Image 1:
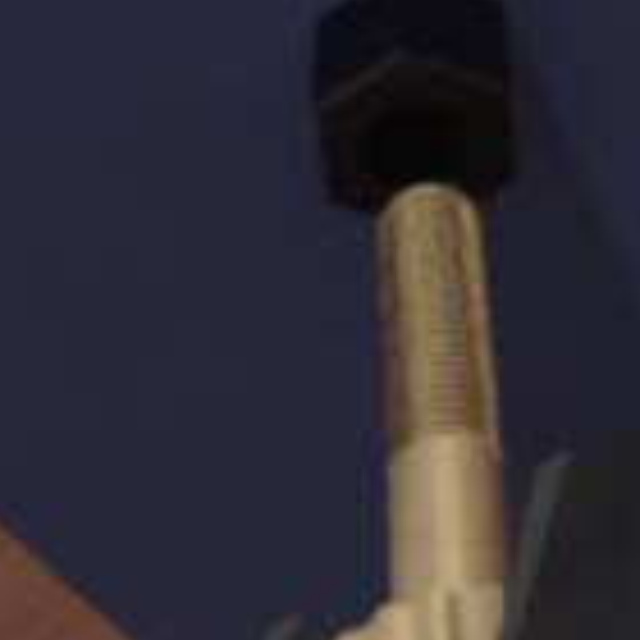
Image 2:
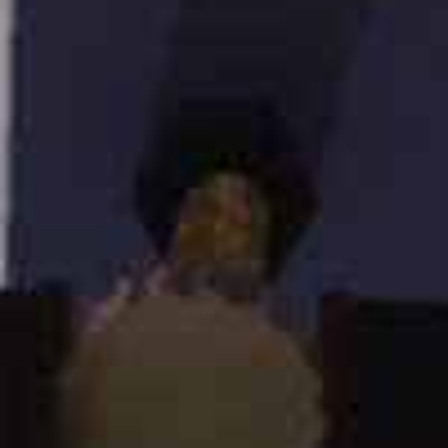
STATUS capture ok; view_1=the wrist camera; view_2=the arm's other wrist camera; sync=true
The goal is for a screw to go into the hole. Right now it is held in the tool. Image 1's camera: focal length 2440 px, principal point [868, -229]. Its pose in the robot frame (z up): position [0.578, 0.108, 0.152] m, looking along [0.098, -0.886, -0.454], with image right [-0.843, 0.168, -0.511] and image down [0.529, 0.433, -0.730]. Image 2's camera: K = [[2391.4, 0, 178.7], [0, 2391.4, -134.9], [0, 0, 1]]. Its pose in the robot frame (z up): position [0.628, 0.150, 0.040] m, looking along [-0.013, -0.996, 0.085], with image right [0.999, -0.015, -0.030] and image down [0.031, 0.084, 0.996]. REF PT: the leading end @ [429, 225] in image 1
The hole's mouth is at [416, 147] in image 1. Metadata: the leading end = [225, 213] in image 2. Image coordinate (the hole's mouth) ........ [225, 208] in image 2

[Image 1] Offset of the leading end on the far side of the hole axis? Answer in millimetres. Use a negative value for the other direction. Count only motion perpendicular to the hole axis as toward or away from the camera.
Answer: 0.9
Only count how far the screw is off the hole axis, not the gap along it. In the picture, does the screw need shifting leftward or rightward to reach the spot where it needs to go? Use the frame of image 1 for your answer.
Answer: It needs shifting leftward.
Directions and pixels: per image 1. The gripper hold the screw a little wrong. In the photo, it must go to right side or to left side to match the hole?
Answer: Left side
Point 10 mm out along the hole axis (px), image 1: [416, 244]
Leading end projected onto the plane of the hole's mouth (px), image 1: [428, 159]
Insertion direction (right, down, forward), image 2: [0.02, -0.08, 1.00]
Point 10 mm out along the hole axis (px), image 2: [226, 241]
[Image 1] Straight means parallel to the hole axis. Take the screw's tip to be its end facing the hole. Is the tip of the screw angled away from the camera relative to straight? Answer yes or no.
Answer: yes
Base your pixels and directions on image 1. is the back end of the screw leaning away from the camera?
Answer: no
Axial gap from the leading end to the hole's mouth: 6.8 mm
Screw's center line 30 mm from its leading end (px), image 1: [451, 568]
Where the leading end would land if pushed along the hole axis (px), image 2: [224, 192]
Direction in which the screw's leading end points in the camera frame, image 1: [-0.20, -0.40, 0.90]
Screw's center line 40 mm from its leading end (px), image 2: [194, 396]
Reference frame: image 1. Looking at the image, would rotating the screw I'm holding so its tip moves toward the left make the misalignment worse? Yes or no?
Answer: Yes
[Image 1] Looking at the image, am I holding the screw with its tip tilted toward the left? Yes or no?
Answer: Yes
